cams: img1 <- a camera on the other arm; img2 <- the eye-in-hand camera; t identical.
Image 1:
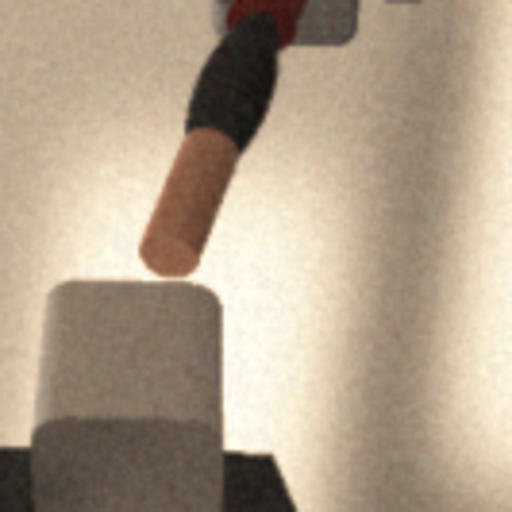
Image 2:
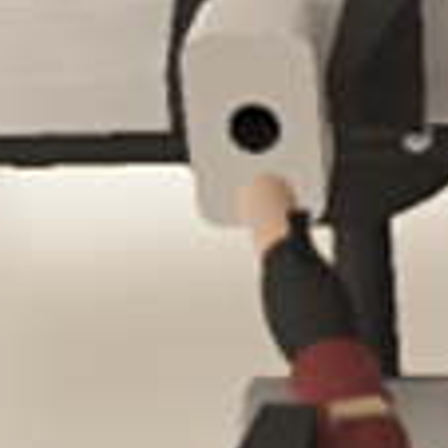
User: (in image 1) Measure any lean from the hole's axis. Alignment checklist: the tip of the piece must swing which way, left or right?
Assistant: right

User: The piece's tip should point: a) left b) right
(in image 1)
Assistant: b

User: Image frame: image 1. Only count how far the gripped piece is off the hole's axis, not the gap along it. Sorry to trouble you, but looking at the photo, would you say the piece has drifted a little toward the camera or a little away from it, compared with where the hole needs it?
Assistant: toward

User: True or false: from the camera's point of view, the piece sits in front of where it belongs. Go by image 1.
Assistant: True

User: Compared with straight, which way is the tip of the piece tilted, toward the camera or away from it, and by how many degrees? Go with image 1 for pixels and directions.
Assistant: Away from the camera, 2°

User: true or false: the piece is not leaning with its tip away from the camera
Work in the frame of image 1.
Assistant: false

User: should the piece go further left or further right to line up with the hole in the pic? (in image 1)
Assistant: further left

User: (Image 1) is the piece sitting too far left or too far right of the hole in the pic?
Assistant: too far right
